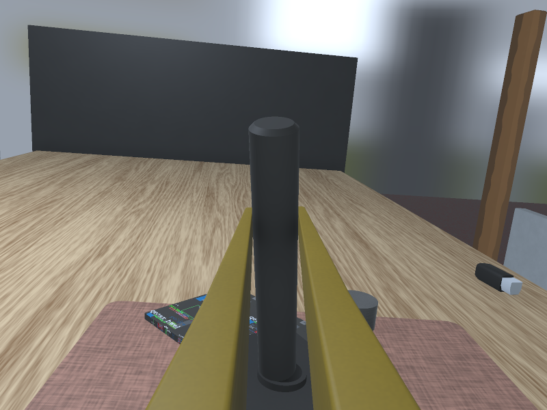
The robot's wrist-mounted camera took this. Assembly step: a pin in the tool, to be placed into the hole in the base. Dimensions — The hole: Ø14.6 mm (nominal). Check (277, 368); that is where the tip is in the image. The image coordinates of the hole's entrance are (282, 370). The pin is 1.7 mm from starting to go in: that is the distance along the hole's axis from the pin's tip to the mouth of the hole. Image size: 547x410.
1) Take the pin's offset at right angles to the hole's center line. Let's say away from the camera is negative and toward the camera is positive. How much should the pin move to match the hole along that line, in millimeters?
-1.9 mm

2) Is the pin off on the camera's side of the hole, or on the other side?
the camera's side

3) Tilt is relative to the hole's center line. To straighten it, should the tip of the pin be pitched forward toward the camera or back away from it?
The tip should be pitched forward toward the camera.

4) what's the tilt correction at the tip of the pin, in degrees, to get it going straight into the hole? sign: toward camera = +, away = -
+16°
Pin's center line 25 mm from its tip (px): (276, 316)
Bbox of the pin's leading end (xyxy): [262, 357, 291, 380]
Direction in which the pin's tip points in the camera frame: [0.01, 0.88, 0.48]
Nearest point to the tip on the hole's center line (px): (282, 366)
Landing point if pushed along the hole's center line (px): (276, 372)
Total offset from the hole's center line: 2.7 mm
